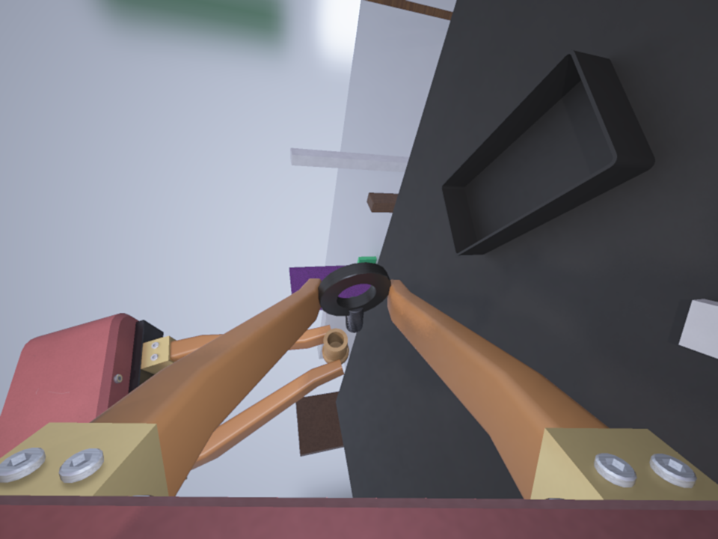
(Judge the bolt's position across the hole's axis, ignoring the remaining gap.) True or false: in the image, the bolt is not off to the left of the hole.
True

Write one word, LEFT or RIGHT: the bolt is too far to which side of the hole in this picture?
RIGHT

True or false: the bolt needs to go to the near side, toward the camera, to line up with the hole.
True

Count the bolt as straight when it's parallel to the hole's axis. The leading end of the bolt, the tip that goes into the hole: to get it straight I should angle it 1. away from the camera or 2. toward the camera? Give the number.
1

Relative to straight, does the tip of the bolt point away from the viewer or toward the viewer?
toward

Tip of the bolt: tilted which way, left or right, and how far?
3° to the right

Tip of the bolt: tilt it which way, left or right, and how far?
3° to the left
